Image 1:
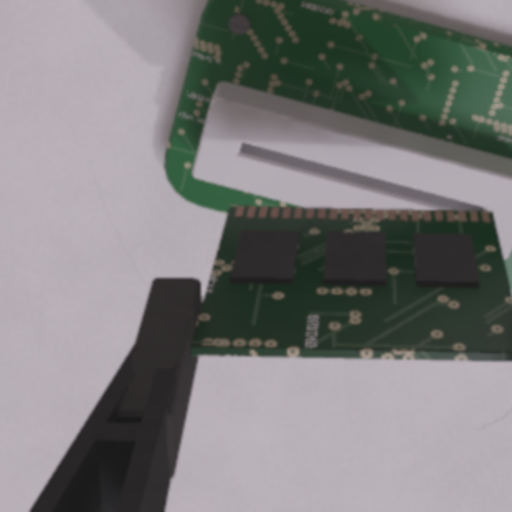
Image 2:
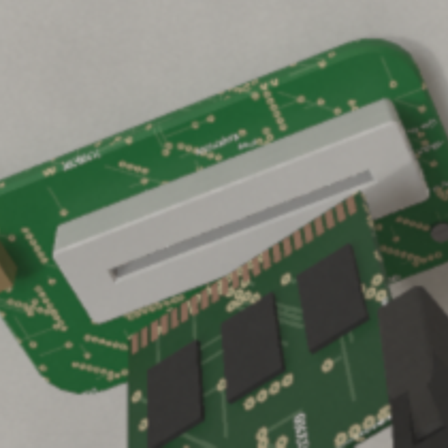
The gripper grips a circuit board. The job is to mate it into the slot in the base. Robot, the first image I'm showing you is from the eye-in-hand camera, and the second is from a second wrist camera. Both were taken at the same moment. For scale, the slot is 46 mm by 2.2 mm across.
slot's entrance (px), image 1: (362, 181)
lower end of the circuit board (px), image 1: (361, 212)
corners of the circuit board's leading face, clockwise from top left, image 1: (231, 205), (490, 210), (490, 218), (231, 213)
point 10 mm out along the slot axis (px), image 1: (360, 212)
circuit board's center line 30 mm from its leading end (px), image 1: (358, 314)
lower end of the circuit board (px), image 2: (243, 267)
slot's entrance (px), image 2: (241, 226)
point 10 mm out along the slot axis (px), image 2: (244, 267)
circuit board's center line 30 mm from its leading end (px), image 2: (261, 431)
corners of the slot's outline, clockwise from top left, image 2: (110, 271), (369, 171), (374, 181), (116, 280)
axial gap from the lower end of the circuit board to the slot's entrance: 9.9 mm
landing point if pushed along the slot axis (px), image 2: (240, 227)
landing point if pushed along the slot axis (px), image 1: (363, 181)

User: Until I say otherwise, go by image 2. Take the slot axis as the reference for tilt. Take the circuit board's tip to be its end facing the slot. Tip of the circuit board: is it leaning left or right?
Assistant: Left.

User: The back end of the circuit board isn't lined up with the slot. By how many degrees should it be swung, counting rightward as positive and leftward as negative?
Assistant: -2°

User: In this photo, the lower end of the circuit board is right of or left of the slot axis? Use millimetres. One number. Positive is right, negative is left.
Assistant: -0.1

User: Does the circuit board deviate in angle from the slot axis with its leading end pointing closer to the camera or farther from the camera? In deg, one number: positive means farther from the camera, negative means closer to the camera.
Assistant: -4

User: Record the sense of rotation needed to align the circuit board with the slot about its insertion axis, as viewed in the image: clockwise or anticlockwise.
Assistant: clockwise

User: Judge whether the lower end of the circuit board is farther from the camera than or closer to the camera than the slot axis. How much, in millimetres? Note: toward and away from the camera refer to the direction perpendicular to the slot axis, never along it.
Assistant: farther, 0.1 mm
